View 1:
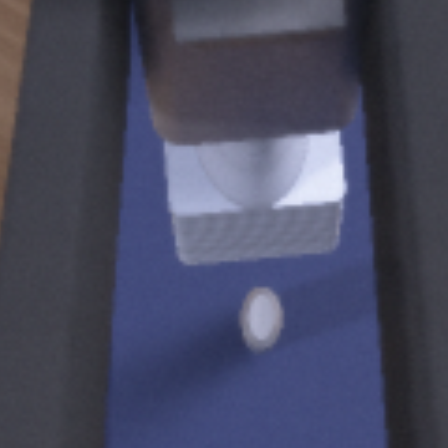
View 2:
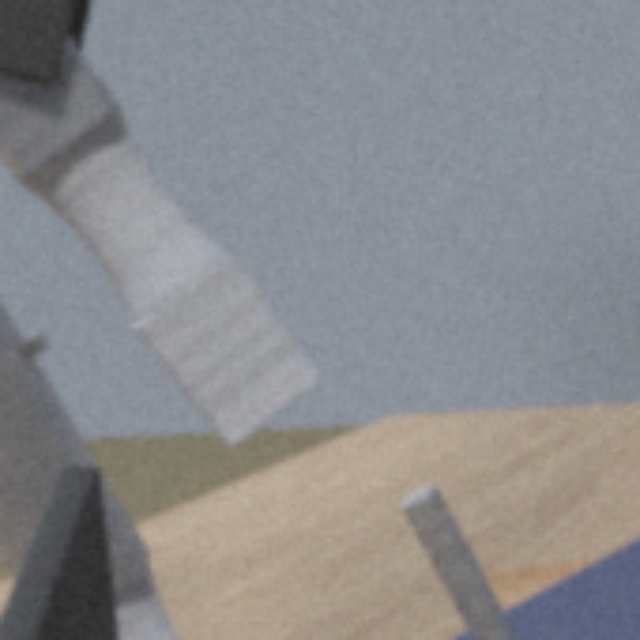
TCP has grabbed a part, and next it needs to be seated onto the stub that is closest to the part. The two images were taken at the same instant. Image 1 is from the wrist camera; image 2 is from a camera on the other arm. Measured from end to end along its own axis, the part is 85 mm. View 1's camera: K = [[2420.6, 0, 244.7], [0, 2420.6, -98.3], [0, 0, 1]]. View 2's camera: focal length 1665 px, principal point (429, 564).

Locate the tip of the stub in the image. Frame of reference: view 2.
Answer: (417, 492)
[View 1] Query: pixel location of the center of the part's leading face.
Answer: (250, 170)
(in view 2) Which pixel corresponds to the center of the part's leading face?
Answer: (272, 409)
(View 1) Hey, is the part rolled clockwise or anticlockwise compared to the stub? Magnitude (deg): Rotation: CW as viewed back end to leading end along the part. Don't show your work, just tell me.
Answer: Anticlockwise, 5°
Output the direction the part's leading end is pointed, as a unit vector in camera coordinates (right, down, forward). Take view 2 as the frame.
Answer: [0.58, 0.77, 0.25]
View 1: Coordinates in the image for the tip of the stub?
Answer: (261, 317)
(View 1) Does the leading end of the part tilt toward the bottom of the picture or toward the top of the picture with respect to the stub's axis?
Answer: Down
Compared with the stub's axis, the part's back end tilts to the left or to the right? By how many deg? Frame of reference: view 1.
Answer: 0°
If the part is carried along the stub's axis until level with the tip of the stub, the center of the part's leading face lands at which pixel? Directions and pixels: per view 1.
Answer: (250, 189)
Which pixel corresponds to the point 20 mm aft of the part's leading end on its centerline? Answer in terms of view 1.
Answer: (249, 104)
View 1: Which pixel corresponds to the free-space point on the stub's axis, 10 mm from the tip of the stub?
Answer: (261, 313)
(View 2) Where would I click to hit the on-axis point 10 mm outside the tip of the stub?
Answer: (380, 424)
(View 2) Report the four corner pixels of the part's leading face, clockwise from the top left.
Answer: (223, 439), (312, 371), (324, 378), (229, 450)
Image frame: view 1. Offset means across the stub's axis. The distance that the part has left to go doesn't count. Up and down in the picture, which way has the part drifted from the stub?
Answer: Up
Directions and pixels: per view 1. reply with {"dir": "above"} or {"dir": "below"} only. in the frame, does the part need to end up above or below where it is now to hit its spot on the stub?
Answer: {"dir": "below"}
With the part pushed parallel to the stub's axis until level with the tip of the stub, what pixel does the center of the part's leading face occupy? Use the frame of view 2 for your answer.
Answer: (342, 535)
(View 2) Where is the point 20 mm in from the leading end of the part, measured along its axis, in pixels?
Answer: (171, 278)
